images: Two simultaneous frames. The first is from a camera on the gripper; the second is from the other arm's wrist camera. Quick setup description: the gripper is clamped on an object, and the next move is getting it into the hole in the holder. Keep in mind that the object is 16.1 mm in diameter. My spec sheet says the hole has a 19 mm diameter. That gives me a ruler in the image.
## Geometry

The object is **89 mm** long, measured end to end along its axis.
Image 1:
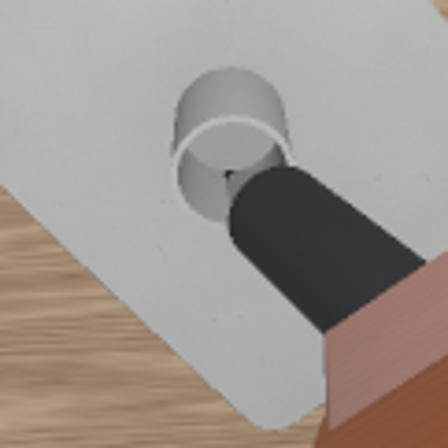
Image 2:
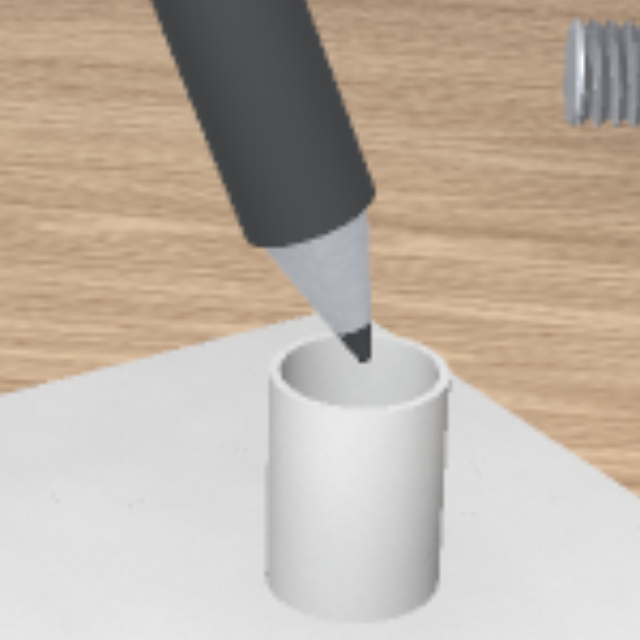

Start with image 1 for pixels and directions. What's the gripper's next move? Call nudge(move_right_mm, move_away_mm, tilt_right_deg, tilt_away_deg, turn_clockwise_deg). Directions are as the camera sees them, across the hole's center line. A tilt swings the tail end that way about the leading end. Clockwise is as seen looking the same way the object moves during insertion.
nudge(0.7, 1.0, -21, 1, 0)
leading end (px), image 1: (228, 173)
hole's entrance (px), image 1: (232, 174)
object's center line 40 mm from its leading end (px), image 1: (336, 266)
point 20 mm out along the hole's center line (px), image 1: (235, 223)
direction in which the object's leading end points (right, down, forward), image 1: [-0.51, -0.50, 0.70]
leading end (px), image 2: (365, 359)
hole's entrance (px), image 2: (359, 370)
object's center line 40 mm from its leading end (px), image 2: (249, 54)
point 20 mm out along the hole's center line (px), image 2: (365, 215)
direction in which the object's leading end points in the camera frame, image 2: [0.33, 0.87, 0.38]
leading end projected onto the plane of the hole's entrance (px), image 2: (365, 374)
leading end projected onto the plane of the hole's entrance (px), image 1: (228, 169)
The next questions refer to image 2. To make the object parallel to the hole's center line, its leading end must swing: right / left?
left
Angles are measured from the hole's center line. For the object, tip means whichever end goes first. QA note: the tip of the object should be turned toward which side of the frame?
Left
